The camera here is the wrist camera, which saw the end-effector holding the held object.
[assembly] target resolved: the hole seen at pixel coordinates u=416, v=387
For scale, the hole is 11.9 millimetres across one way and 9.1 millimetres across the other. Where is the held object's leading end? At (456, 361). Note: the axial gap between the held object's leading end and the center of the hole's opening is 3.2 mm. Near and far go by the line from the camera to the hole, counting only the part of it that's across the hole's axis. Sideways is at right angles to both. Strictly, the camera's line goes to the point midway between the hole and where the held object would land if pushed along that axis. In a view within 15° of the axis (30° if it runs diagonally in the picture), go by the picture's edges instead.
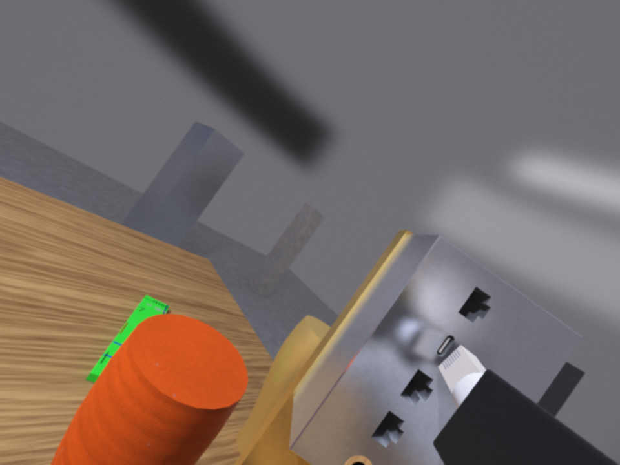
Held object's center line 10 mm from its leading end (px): (468, 380)
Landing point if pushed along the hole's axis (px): (451, 356)
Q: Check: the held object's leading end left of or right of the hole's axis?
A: Right
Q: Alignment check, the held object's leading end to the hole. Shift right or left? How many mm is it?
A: Left, 17.4 mm
